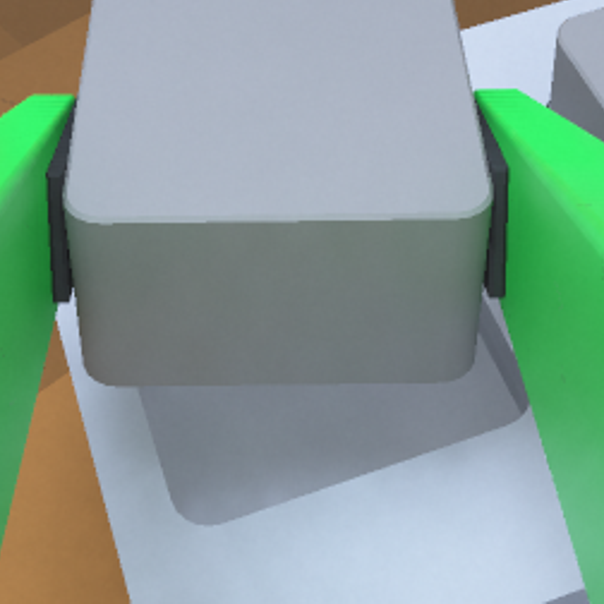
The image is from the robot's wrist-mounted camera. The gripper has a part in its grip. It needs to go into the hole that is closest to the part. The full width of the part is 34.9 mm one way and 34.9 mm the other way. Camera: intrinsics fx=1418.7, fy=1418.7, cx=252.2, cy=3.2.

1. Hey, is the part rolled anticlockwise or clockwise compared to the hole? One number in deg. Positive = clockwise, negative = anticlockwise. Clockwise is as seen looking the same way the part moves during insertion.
17
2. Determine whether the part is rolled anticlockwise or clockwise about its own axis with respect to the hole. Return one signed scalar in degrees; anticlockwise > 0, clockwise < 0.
-17
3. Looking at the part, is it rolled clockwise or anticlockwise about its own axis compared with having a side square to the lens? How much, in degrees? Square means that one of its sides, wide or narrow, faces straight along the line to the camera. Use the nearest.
anticlockwise, 1 degree
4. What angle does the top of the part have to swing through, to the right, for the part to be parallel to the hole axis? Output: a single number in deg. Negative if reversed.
-4
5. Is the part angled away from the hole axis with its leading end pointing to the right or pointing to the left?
left
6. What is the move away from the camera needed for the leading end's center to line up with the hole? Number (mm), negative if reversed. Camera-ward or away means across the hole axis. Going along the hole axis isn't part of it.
-2
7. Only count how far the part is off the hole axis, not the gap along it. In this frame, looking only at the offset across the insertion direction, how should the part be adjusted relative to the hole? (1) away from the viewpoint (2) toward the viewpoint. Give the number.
2
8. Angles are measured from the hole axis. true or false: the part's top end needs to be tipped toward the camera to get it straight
true
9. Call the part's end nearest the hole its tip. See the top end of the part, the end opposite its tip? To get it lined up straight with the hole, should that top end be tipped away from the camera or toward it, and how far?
Toward the camera, 9 degrees.
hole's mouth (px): (303, 318)
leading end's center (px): (275, 244)
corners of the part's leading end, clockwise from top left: (110, 130), (435, 126), (479, 385), (79, 390)
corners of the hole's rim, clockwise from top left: (91, 235), (400, 141), (544, 412), (182, 537)
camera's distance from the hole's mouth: 14.7 cm
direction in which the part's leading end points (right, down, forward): [0.01, 0.82, 0.57]
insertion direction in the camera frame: [0.07, 0.71, 0.70]
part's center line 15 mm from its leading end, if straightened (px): (265, 145)
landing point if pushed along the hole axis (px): (282, 302)
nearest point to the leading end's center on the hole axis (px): (298, 260)
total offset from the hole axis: 3 mm
